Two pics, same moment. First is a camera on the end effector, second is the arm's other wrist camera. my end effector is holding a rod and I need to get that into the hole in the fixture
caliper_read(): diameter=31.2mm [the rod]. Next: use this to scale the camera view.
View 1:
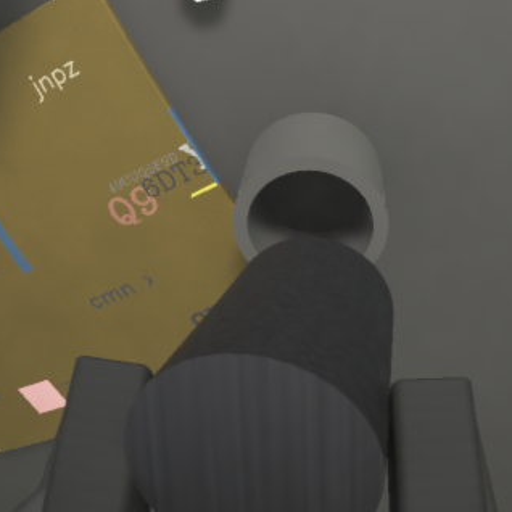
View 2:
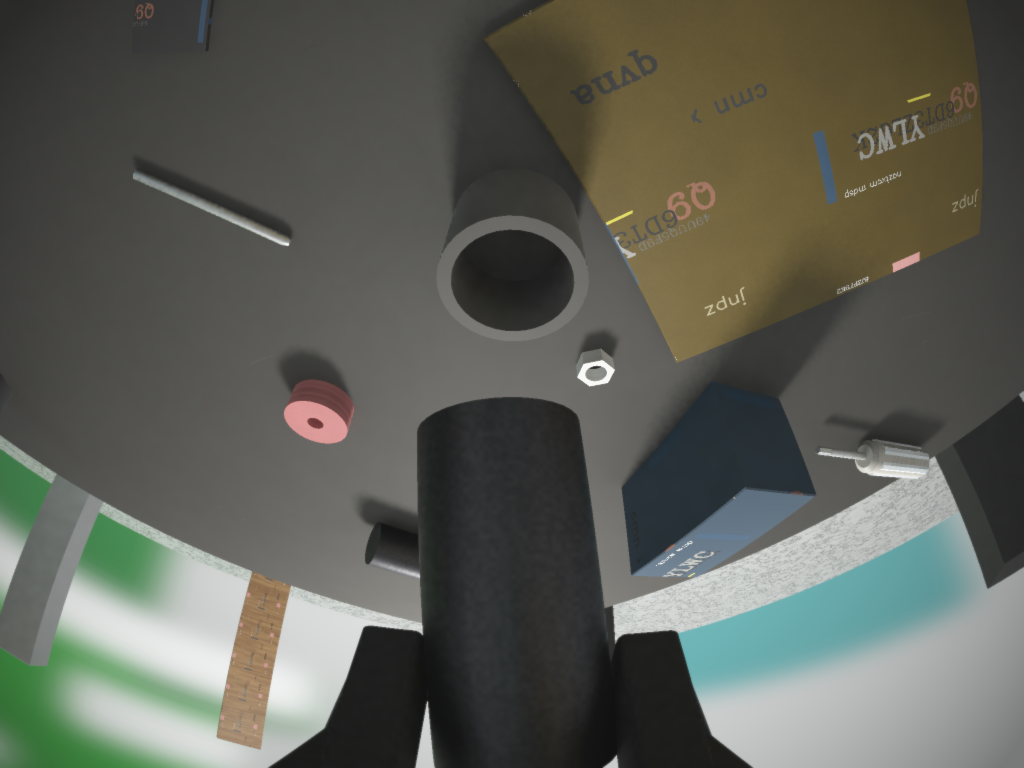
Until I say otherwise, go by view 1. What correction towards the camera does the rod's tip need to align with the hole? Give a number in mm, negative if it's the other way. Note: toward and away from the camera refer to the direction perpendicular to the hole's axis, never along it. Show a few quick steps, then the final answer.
View 1: tip at (312, 311), hole at (310, 226)
View 2: tip at (498, 432), hole at (512, 284)
Let g be the gap along the axis, d the offset away from view 1's camera, and s the offset to the right in view 1
s ≈ 1.4 mm
In view 1 it looks 17.2 mm out along the axis: 0.47 g + 0.88 d - 0.01 s = 17.2
In view 2 it looks 28.1 mm out along the axis: 0.57 g - 0.82 d + 0.02 s = 28.1
Solving: g = 43.8 mm, d = -3.8 mm
=> -3.8
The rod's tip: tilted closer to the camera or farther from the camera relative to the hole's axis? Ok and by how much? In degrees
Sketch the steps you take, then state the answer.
Tip at (312, 311)
50 mm back along its center line: (266, 428)
If it were straight, that would be at (306, 502)
The difference has a component of 60.9 px closer to the camera
At about 4.64 px/mm, that's 60.9 / 4.64 = 13.1 mm
Its rear end leans asin(13.1 / 50) = 15° that way, so its tip points farther from the camera
=> farther, 15 degrees
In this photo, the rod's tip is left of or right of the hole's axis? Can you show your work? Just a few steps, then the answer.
Tip at (312, 311), hole at (310, 226)
Gap along the axis ≈ 43.8 mm
Pushed straight in, it lands at (316, 212)
Its miss has a component of 5.8 px right
Scale that way ≈ 4.04 px/mm
Offset = 5.8 / 4.04 = 1.4 mm
=> right
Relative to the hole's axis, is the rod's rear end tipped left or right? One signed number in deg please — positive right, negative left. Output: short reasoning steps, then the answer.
Tip at (312, 311)
50 mm back along its center line: (266, 428)
If it were straight, that would be at (306, 502)
The difference has a component of 42.1 px left
At about 7.6 px/mm, that's 42.1 / 7.6 = 5.5 mm
Its rear end leans asin(5.5 / 50) = 6° that way, so its tip points right
=> -6
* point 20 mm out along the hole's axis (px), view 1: (307, 267)
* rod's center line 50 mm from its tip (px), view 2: (520, 701)
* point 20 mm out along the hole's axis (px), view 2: (510, 335)
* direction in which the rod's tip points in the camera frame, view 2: [-0.08, -0.88, 0.46]
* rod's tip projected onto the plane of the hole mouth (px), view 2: (506, 296)
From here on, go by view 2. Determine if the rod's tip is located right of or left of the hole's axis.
left
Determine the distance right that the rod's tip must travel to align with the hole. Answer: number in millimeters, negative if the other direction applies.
1.3
